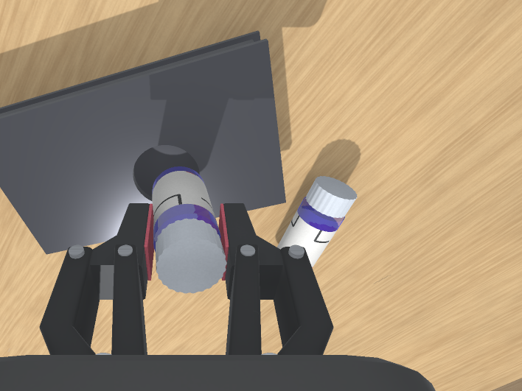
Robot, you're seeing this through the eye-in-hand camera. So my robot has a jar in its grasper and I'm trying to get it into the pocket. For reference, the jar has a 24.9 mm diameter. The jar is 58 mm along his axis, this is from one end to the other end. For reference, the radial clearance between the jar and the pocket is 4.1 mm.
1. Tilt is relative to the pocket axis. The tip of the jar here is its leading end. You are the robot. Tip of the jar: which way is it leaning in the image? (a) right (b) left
b
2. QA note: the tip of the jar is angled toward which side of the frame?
Left
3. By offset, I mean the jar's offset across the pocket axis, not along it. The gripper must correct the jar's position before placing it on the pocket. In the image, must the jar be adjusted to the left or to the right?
To the left
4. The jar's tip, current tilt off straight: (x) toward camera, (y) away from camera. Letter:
y
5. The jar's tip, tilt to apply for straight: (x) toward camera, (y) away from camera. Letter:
x
